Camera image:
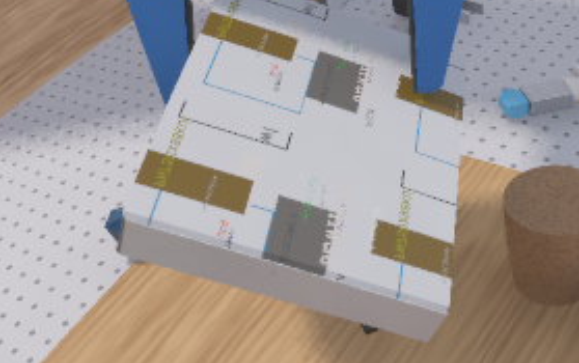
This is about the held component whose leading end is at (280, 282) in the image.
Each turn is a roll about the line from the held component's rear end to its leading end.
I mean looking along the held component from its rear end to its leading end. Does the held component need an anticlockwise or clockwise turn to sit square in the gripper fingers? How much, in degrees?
clockwise, 22°

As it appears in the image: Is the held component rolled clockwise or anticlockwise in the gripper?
clockwise

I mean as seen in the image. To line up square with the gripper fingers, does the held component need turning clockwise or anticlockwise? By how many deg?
anticlockwise, 22°

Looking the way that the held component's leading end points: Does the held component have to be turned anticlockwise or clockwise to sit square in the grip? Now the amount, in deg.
clockwise, 22°
